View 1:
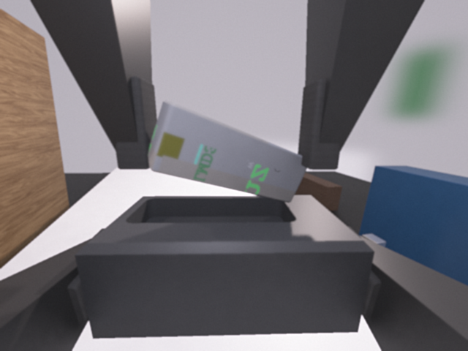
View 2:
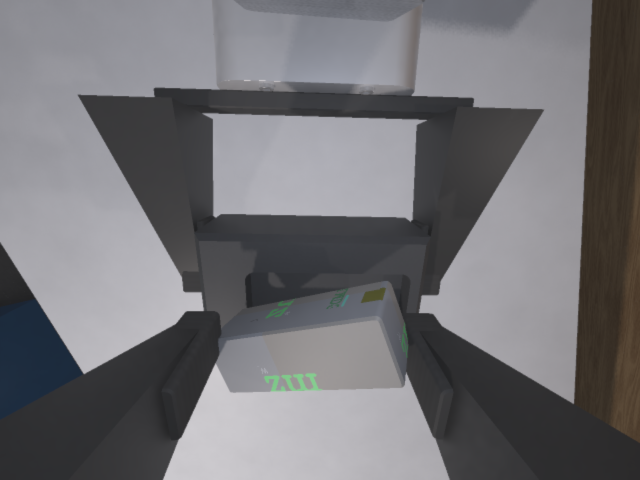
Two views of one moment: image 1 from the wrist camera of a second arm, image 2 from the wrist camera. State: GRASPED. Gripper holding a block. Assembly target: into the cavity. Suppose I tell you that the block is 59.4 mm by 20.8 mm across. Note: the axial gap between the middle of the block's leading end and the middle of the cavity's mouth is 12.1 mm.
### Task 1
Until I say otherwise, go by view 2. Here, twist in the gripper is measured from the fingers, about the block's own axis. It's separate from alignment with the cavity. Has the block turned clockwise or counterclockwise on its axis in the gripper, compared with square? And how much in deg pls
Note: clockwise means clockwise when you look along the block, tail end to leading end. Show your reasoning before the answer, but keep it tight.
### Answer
Across its leading end, its midline runs from [306, 297] to [326, 345]
Square in the fingers, that would run from [317, 297] to [316, 344]
So it's rolled about 24° counterclockwise
So: 24° counterclockwise

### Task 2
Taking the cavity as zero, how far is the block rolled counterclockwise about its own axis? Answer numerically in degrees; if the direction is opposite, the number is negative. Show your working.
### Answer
Across its leading end, its midline runs from [306, 297] to [326, 345]
Matched to the cavity, that would run from [317, 297] to [316, 344]
So it's rolled about 23° counterclockwise
So: +23

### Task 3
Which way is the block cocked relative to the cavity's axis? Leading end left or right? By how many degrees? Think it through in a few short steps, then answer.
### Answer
Leading end at [316, 321]
20 mm back along its center line: [292, 360]
If it were straight, that would be at [317, 363]
The difference has a component of 25.3 px left
At about 3.5 px/mm, that's 25.3 / 3.5 = 7.2 mm
Its tail end leans asin(7.2 / 20) = 21° that way, so its leading end points right
So: 21° right

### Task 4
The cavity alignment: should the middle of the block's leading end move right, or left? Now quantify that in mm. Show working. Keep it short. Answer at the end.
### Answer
Leading end at [316, 321], cavity at [327, 302]
Gap along the axis ≈ 12.1 mm
Pushed straight in, it lands at [316, 303]
Its miss has a component of 11.2 px left
Scale that way ≈ 2.54 px/mm
Offset = 11.2 / 2.54 = 4.4 mm
So: 4.4 mm right
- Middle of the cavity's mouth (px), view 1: [214, 208]
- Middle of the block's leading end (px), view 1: [224, 180]
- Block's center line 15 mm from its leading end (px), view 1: [238, 145]
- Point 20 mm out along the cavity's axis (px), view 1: [213, 161]
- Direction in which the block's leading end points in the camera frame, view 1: [-0.37, 0.91, 0.21]
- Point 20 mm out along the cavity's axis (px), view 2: [330, 334]
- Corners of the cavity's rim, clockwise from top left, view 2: [244, 272], [411, 274], [403, 330], [248, 328]
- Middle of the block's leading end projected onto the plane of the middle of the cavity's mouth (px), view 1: [224, 208]
